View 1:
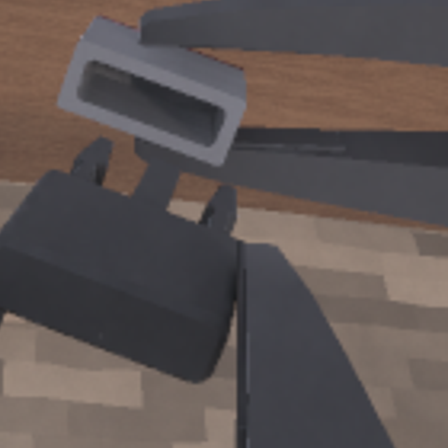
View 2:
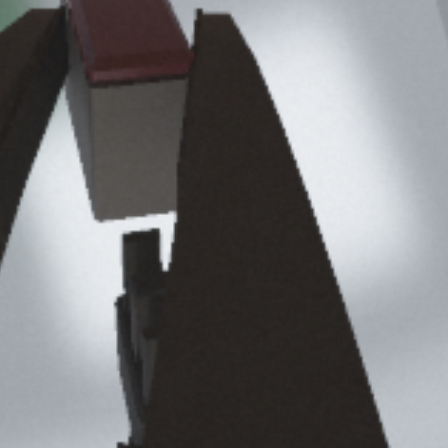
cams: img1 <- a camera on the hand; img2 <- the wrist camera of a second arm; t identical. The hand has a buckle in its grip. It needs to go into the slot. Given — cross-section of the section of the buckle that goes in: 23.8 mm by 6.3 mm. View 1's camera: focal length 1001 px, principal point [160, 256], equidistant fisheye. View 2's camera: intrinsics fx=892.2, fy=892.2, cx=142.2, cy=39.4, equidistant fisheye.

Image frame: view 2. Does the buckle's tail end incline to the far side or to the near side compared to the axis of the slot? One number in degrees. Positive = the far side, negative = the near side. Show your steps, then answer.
Tip at [152, 281]
20 mm back along its center line: [152, 352]
If it were straight, that would be at [151, 360]
The difference has a component of 7.8 px to the far side
At about 4.55 px/mm, that's 7.8 / 4.55 = 1.7 mm
Its tail end leans asin(1.7 / 20) = 5° that way, so its tip points to the near side
So: +5
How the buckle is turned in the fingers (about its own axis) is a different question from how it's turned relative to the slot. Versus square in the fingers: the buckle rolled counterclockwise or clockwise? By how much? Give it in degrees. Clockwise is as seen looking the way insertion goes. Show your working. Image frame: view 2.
Across its tip, its midline runs from [131, 284] to [172, 278]
Square in the fingers, that would run from [131, 278] to [172, 284]
So it's rolled about 20° clockwise
So: clockwise, 20 degrees
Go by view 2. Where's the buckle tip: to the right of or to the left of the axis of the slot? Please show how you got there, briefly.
Tip at [152, 281], slot at [121, 145]
Gap along the axis ≈ 23.7 mm
Pushed straight in, it lands at [153, 163]
Its miss has a component of 31.9 px right
Scale that way ≈ 7.23 px/mm
Offset = 31.9 / 7.23 = 4.4 mm
So: right
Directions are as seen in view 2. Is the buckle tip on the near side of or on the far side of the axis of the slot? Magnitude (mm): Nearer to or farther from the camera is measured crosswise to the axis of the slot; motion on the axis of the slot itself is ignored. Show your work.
View 2: tip at [152, 281], slot at [121, 145]
View 1: tip at [160, 180], slot at [151, 103]
Let g be the gap along the axis, d the offset away from view 2's camera, and s the offset to the right in view 2
s ≈ 4.4 mm
In view 2 it looks 21.2 mm out along the axis: 0.78 g - 0.62 d + 0.01 s = 21.2
In view 1 it looks 4.5 mm across the axis (right is positive): -0.99 d + 0.11 s = 4.5
Solving: g = 23.9 mm, d = -4.1 mm
So: near side, 4.1 mm
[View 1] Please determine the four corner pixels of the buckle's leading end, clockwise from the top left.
[99, 135], [237, 188], [221, 225], [86, 173]
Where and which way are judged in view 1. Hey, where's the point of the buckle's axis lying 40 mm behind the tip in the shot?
[104, 303]
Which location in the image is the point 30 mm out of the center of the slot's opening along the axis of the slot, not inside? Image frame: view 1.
[134, 161]
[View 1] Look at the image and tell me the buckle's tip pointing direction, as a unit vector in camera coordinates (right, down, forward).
[0.16, -0.41, 0.90]
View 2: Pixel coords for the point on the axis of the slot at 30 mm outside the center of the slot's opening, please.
[124, 289]
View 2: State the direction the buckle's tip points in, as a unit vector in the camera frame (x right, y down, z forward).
[-0.01, -0.80, -0.60]
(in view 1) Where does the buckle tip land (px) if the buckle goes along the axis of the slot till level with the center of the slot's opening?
[170, 132]
